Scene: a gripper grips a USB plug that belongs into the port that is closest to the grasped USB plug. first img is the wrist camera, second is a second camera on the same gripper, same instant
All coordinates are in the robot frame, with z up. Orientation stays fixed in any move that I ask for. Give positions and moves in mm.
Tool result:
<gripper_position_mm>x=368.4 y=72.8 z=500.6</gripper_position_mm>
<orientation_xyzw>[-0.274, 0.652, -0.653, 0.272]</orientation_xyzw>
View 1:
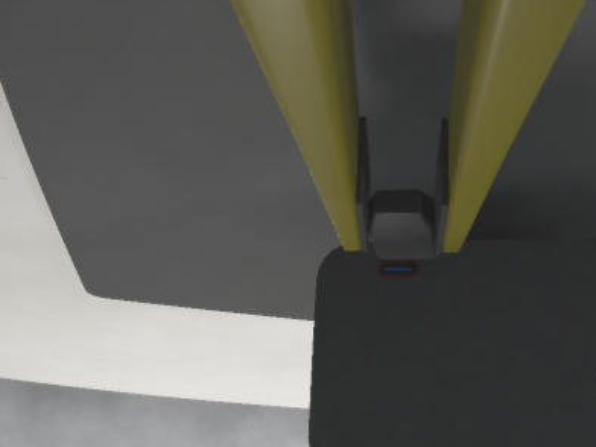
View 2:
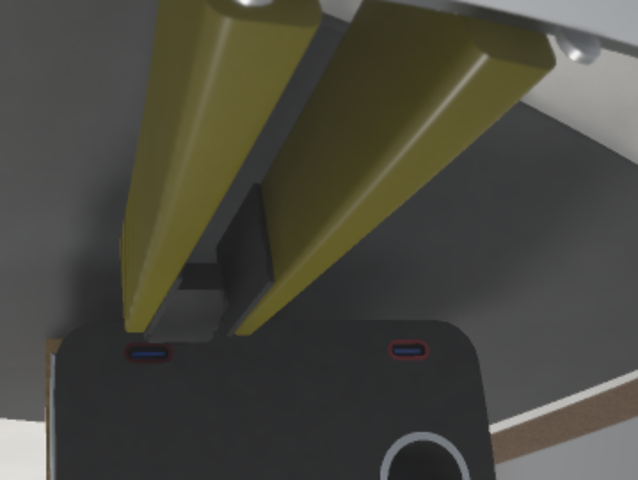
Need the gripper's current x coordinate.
368.4
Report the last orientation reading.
[-0.274, 0.652, -0.653, 0.272]
